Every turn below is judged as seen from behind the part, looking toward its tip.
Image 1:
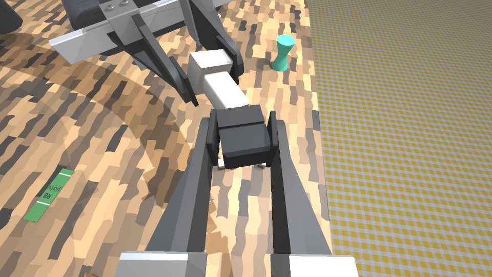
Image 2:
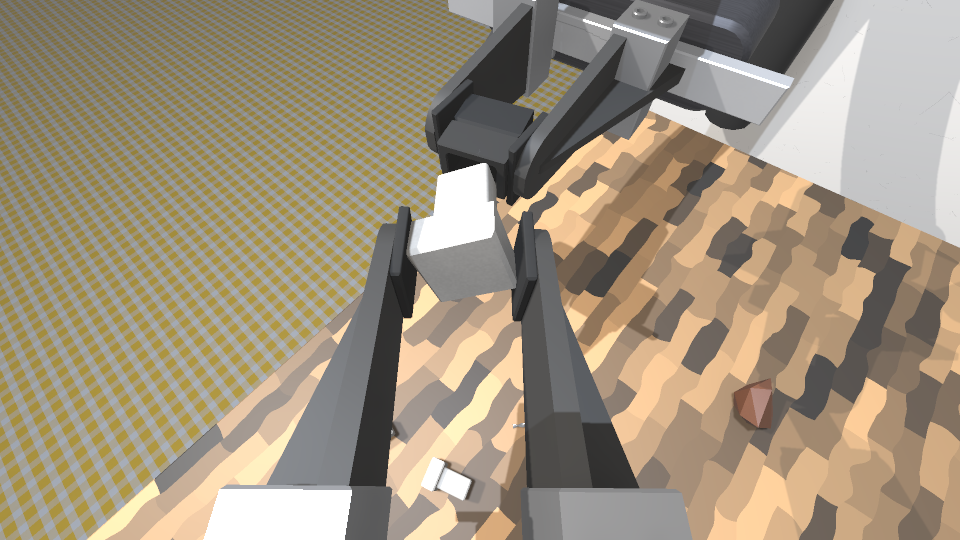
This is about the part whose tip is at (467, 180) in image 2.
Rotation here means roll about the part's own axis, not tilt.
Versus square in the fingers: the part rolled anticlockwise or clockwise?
anticlockwise
